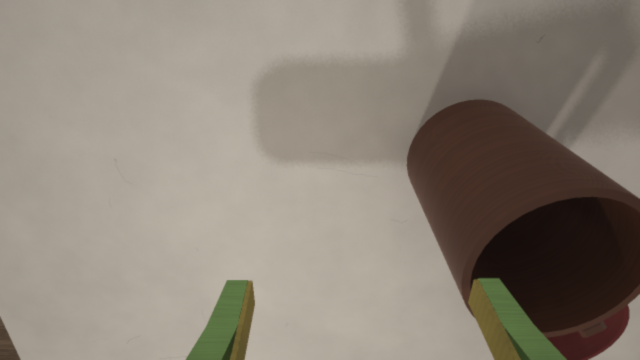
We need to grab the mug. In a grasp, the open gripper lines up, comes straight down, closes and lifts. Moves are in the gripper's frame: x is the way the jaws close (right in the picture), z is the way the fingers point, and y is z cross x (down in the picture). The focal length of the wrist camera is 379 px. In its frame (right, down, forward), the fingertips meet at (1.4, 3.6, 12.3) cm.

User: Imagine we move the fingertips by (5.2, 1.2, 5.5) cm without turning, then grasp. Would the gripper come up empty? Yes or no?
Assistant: No

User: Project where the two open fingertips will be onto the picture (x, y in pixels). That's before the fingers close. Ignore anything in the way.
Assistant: (385, 222) and (535, 222)

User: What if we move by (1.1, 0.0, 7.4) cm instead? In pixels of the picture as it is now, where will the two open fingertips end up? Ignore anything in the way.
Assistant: (298, 181) and (439, 180)

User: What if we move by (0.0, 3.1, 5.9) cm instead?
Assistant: (276, 250) and (416, 249)
